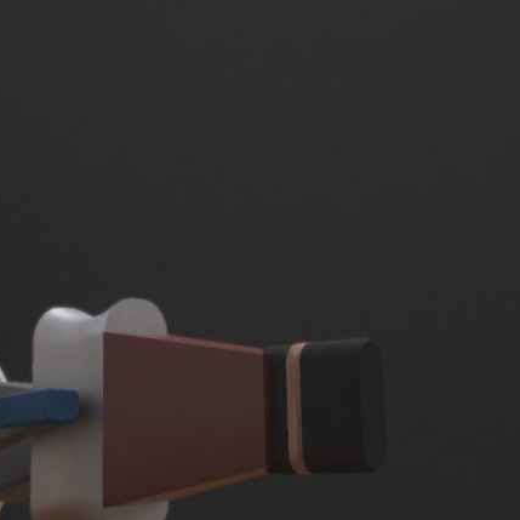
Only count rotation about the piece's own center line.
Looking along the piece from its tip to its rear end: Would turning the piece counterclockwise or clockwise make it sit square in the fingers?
Clockwise
